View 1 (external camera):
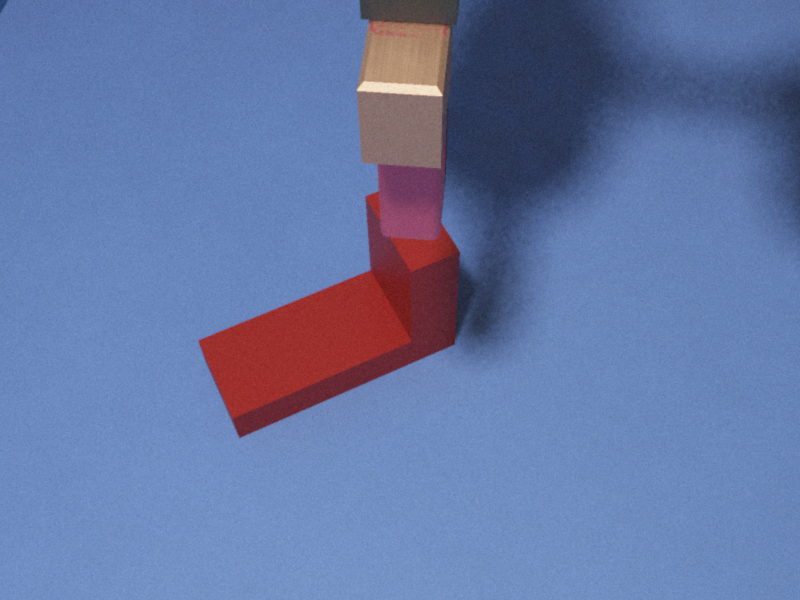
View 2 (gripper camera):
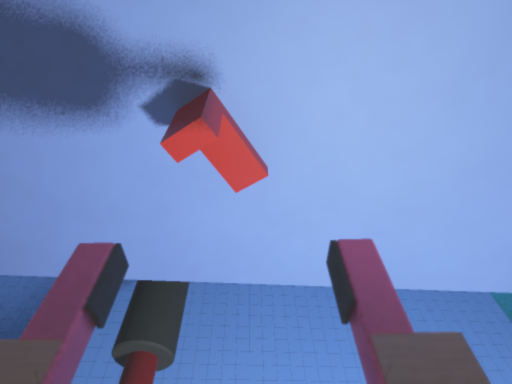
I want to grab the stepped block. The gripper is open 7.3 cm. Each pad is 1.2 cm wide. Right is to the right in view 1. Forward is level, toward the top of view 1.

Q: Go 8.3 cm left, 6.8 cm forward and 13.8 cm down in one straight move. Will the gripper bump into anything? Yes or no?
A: No
